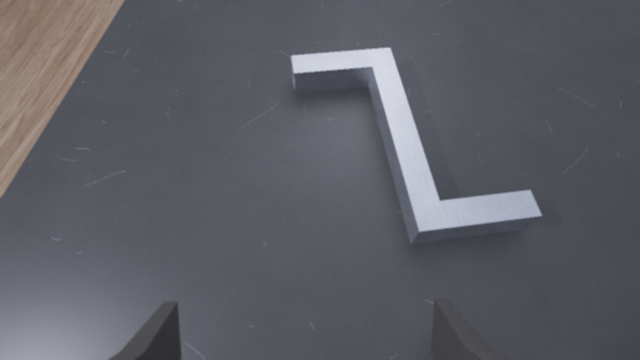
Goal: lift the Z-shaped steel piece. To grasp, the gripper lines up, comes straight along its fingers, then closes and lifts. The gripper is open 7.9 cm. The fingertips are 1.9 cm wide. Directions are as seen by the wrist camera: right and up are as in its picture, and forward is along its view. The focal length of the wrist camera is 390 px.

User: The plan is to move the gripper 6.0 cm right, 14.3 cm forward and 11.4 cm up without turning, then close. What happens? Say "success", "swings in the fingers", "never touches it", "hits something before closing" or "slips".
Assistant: never touches it
